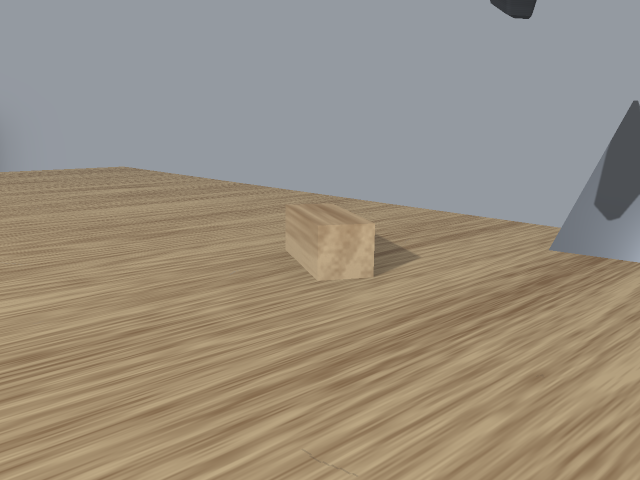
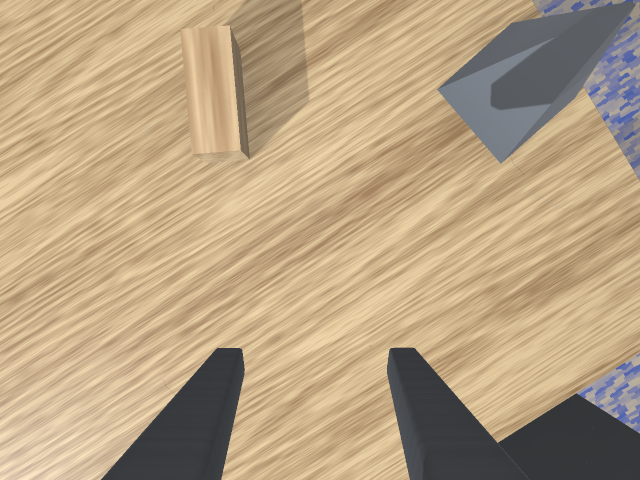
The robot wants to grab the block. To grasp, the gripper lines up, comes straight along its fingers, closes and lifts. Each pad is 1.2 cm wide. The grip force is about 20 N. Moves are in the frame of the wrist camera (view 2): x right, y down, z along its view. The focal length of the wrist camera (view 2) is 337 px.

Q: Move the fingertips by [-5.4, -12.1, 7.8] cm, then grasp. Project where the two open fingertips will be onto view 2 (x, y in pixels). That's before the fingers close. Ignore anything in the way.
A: [178, 88] and [261, 89]

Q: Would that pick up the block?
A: Yes.

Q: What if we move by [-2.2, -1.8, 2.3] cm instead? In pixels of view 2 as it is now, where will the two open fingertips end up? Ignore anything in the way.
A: [199, 292] and [318, 292]
